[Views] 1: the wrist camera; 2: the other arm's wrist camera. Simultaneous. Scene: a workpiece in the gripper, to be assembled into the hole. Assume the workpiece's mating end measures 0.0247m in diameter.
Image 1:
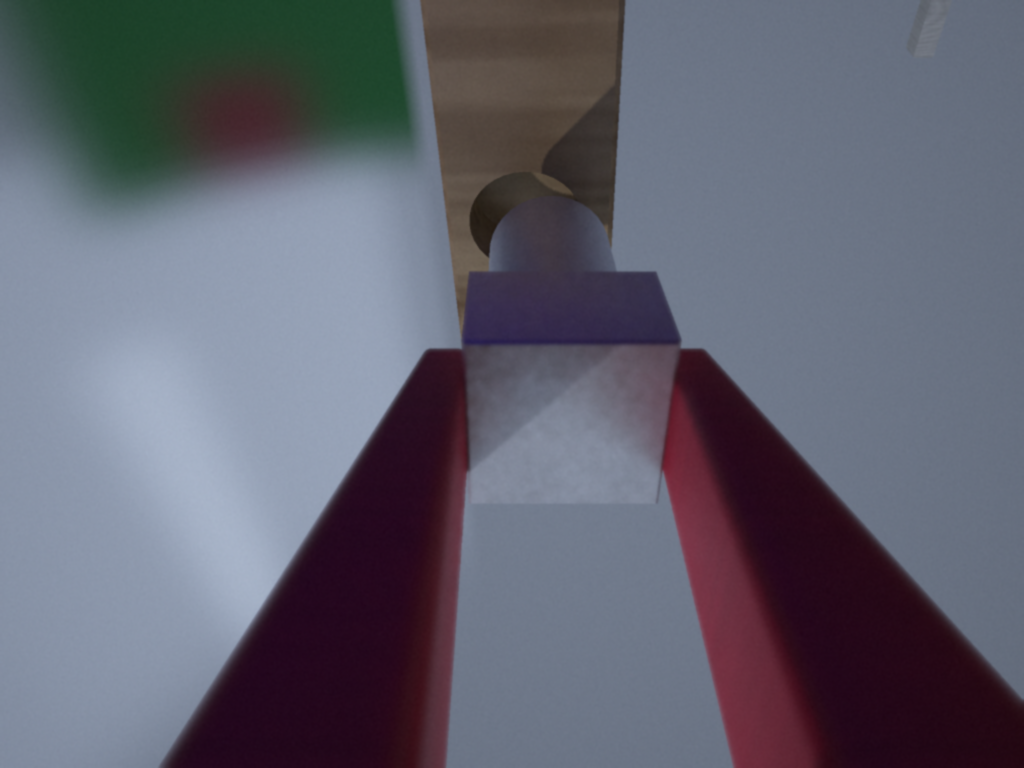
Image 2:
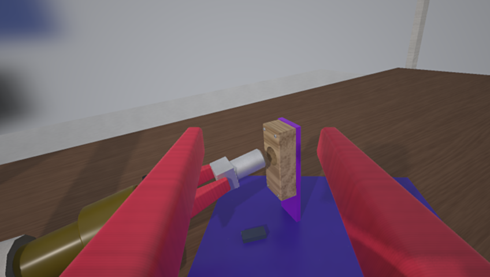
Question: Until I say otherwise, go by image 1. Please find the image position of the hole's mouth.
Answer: [525, 223]
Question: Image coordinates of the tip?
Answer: [549, 250]
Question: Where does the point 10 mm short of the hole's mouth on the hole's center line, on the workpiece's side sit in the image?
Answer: [524, 249]
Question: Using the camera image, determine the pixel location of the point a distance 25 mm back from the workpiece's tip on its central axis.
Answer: [554, 306]
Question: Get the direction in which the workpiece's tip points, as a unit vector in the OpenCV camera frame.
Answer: [0.00, -0.55, 0.83]
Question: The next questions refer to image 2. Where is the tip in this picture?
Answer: [261, 157]
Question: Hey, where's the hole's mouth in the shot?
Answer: [271, 156]
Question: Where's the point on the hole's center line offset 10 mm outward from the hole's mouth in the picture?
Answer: [264, 158]
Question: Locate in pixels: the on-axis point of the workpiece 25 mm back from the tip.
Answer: [244, 165]
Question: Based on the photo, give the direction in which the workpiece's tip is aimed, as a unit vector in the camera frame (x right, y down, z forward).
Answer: [0.89, -0.39, 0.23]
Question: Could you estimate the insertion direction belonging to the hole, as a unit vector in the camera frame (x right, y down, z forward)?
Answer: [0.90, -0.25, 0.35]
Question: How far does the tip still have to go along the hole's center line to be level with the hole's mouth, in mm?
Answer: 11.2 mm
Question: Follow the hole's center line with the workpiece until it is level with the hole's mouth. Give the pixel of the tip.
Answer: [269, 154]
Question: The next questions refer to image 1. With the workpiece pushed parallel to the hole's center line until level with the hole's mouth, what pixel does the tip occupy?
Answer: [549, 221]
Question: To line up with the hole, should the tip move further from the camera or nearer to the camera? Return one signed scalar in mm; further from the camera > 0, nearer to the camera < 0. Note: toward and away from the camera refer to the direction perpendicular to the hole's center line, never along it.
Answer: +0.7
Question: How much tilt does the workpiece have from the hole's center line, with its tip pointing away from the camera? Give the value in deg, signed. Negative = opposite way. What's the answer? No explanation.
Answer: +10
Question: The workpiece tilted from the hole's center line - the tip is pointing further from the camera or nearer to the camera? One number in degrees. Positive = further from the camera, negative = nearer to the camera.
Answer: +10
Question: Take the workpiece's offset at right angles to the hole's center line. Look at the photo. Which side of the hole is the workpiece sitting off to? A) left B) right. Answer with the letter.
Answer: B
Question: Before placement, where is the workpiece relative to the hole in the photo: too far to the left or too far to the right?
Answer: It's too far to the right.
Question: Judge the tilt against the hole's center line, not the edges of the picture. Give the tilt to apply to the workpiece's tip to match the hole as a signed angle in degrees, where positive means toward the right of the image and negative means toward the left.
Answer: +2°
